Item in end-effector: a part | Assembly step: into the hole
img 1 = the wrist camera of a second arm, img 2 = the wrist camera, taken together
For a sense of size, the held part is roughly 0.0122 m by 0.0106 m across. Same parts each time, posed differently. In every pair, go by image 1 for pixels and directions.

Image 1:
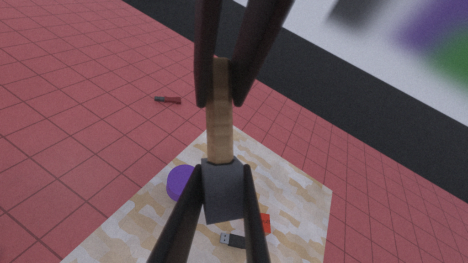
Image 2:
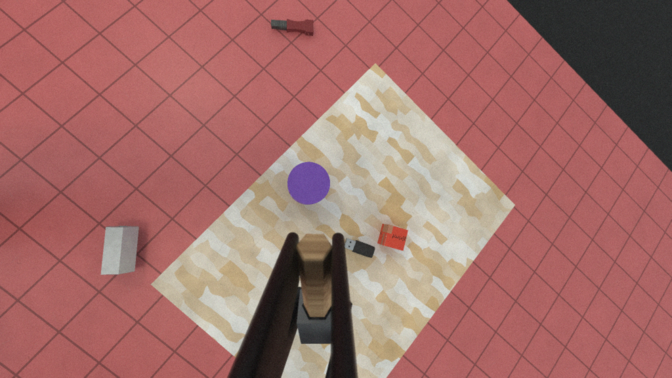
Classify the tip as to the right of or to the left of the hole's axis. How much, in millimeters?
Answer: 0.0 mm

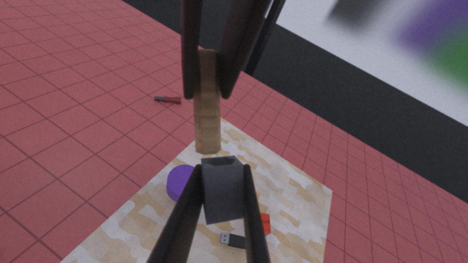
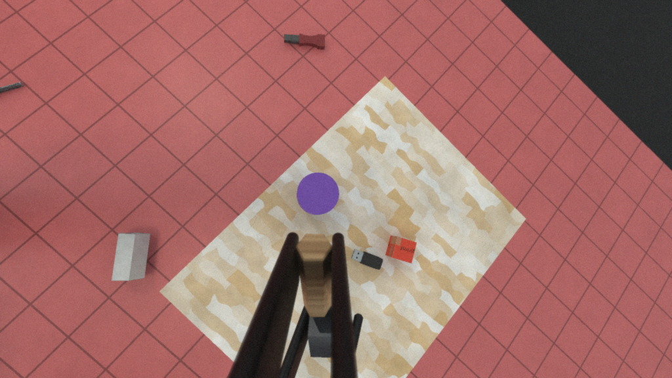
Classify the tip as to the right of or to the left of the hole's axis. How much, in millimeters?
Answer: 5.6 mm left

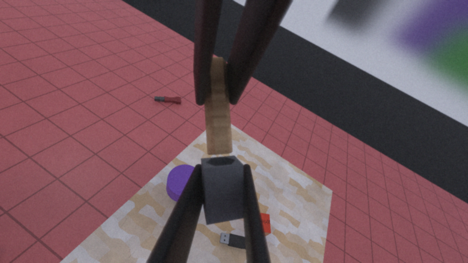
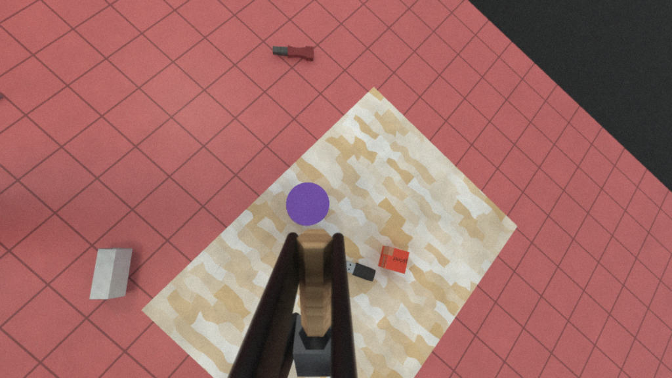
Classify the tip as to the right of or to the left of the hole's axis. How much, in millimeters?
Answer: 0.2 mm left

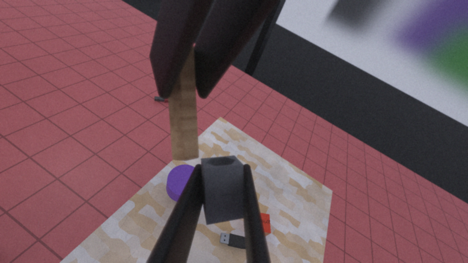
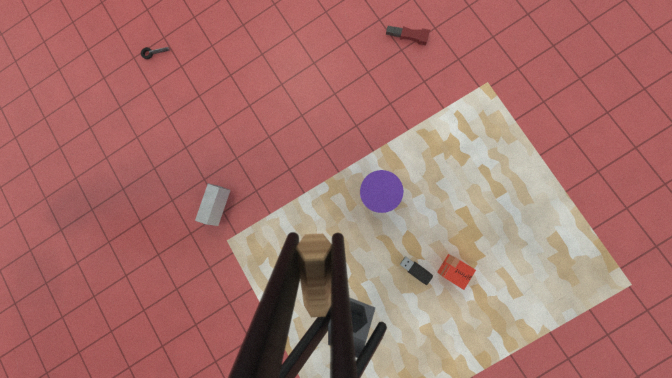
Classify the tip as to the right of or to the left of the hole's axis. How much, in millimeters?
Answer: 15.0 mm left

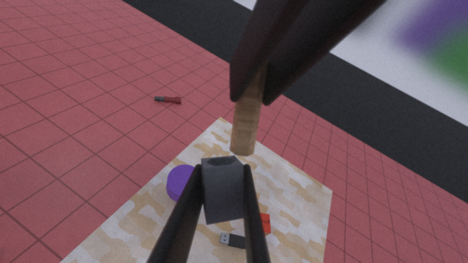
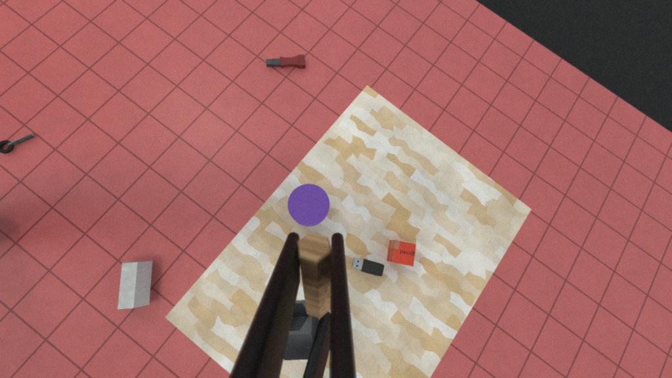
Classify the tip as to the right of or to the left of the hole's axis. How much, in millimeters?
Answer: 9.9 mm right
